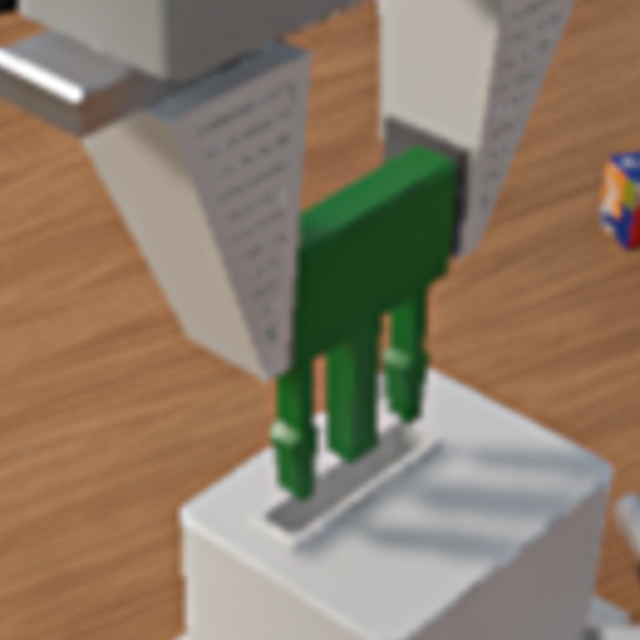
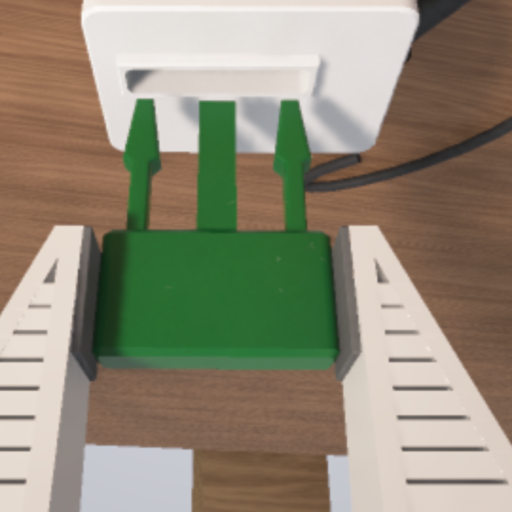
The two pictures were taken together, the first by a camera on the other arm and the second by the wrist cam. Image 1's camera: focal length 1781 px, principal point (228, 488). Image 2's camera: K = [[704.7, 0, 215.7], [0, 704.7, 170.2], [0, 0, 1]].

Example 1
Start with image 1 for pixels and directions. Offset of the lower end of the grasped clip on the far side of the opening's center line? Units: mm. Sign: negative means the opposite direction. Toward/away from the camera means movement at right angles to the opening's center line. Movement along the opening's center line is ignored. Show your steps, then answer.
Image 1: leading end at (351, 450), opening at (348, 476)
Image 2: leading end at (217, 108), opening at (217, 82)
Let g be the gap along the axis, d the offset away from image 1's camera, and s the offset to the right in image 1
s ≈ 0.3 mm
In image 1 it looks 4.0 mm out along the axis: 0.77 g + 0.64 d = 4.0
In image 2 it looks 4.7 mm out along the axis: 0.79 g - 0.39 d + 0.46 s = 4.7
Solving: g = 5.6 mm, d = -0.4 mm
=> -0.4
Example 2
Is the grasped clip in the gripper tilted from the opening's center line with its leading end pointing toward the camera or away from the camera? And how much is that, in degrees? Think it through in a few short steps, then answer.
Leading end at (351, 450)
30 mm back along its center line: (355, 291)
If it were straight, that would be at (356, 291)
The difference has a component of 0.1 px toward the camera
At about 3.83 px/mm, that's 0.1 / 3.83 = 0.0 mm
Its rear end leans asin(0.0 / 30) = 0° that way
=> 0°
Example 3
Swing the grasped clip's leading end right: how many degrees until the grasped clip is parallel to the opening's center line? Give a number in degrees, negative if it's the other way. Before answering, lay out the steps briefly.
Leading end at (351, 450)
30 mm back along its center line: (355, 291)
If it were straight, that would be at (356, 291)
The difference has a component of 1.1 px left
At about 6.83 px/mm, that's 1.1 / 6.83 = 0.2 mm
Its rear end leans asin(0.2 / 30) = 0° that way
=> 0
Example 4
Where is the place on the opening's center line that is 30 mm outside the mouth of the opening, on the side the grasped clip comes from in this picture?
(353, 321)
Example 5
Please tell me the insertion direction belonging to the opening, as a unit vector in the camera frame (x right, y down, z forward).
[0.02, 0.76, 0.65]
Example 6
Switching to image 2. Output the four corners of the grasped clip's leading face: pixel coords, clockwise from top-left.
(135, 98), (299, 99), (296, 117), (138, 116)
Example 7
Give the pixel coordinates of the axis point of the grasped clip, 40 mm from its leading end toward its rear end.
(216, 323)
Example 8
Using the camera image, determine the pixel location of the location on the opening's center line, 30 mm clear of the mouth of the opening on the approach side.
(217, 230)
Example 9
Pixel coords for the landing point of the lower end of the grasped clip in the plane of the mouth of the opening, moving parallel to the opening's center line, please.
(217, 83)
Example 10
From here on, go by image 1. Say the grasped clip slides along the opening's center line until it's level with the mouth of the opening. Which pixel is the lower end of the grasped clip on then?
(350, 477)
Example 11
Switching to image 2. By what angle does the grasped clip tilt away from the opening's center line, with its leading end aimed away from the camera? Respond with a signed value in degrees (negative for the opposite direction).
0
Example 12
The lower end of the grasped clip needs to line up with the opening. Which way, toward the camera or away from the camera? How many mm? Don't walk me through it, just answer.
Toward, 0.4 mm
